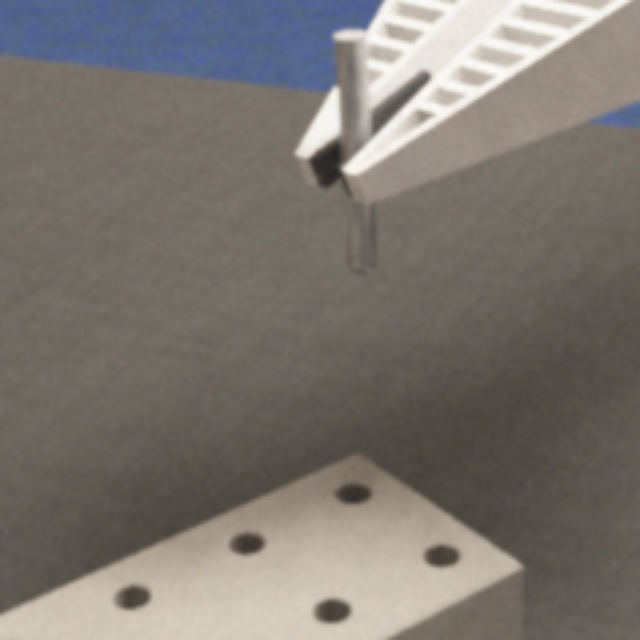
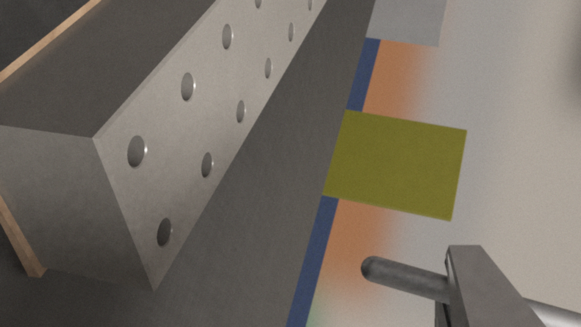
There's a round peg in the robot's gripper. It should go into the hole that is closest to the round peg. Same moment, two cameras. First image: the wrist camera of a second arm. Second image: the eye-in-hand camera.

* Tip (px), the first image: (363, 272)
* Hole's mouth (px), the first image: (353, 493)
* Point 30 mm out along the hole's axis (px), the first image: (350, 343)
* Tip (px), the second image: (361, 265)
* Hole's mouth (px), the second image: (165, 232)
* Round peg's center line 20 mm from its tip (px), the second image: (466, 295)
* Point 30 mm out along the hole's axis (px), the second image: (295, 256)
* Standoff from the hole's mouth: 44.0 mm
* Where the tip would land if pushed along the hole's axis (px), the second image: (160, 228)
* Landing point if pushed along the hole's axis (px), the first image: (365, 497)

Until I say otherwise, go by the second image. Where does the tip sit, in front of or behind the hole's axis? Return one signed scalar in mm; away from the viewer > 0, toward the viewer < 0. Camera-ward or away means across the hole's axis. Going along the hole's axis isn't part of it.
-2.4

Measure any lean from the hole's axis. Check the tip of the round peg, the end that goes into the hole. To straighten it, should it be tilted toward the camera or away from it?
Away from it

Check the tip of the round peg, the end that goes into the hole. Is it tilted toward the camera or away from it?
Toward the camera

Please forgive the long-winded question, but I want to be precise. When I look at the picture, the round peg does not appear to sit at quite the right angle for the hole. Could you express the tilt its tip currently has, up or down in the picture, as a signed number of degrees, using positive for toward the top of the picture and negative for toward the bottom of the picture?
+5°

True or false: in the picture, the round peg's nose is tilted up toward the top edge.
True
